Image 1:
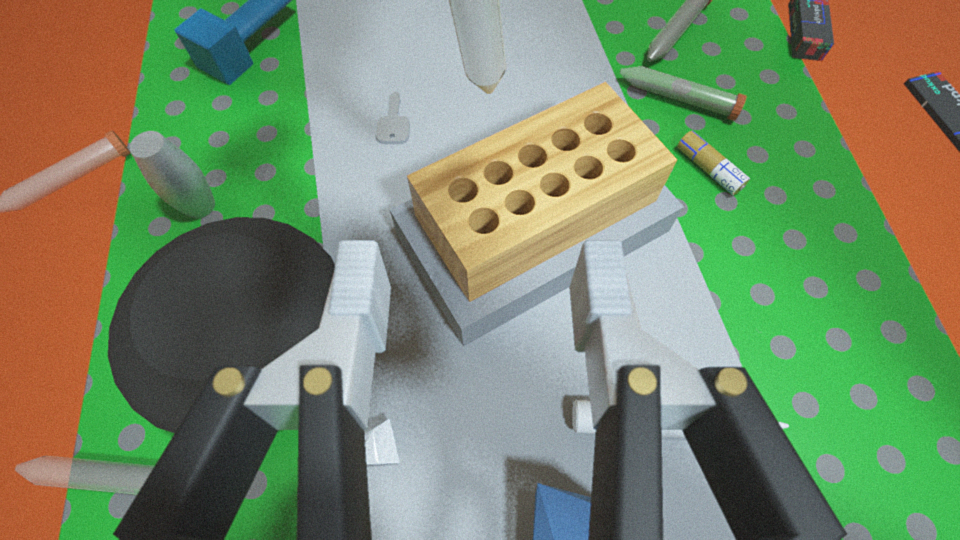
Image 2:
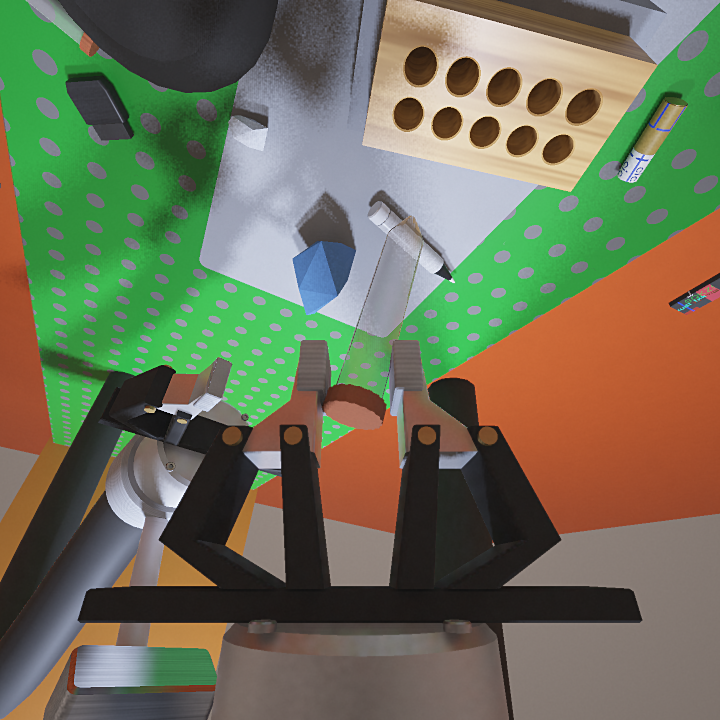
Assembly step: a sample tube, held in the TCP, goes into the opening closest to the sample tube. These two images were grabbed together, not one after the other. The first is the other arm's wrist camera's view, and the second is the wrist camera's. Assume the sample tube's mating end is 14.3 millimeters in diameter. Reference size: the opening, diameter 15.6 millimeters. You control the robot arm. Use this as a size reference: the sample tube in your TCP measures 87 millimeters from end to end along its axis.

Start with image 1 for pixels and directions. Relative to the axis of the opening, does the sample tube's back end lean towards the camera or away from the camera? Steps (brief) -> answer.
Tip at [489, 89]
30 mm back along its center line: [479, 32]
If it were straight, that would be at [489, 19]
The difference has a component of 11.2 px towards the camera
At about 2.29 px/mm, that's 11.2 / 2.29 = 4.9 mm
Its back end leans asin(4.9 / 30) = 9° that way, so its tip points away from the camera
Answer: towards

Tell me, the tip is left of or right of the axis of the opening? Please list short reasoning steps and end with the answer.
Tip at [489, 89], opening at [483, 219]
Gap along the axis ≈ 90.1 mm
Pushed straight in, it lands at [488, 219]
Its miss has a component of 4.5 px right
Scale that way ≈ 1.98 px/mm
Offset = 4.5 / 1.98 = 2.3 mm
Answer: right
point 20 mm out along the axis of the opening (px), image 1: [483, 197]
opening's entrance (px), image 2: [408, 114]
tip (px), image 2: [411, 219]
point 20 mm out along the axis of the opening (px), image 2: [408, 132]
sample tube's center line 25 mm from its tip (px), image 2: [398, 263]
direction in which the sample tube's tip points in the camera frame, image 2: [0.26, -0.82, 0.50]
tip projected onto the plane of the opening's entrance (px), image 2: [411, 117]

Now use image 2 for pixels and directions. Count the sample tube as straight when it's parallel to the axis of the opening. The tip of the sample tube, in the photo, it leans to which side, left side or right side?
right

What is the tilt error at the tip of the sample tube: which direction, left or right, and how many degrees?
Right, 11°
